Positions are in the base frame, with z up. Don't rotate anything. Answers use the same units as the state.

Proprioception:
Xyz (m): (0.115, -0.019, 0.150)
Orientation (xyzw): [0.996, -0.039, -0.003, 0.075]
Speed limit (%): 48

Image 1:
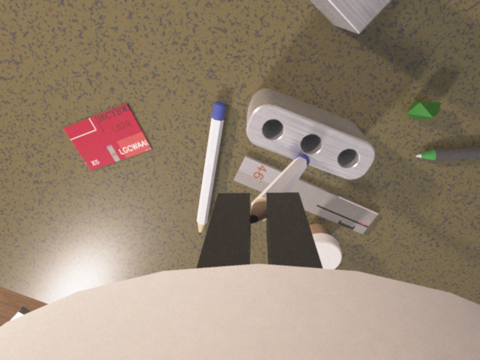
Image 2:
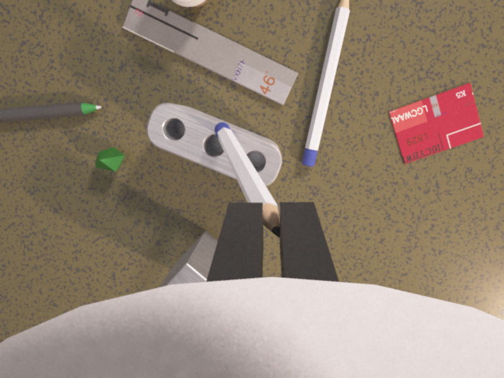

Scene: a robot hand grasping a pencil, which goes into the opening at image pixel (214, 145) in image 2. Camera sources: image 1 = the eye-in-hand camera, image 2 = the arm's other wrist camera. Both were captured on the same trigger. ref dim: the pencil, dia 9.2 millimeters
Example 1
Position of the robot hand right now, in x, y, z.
(0.115, -0.019, 0.150)
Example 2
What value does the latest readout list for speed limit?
48%
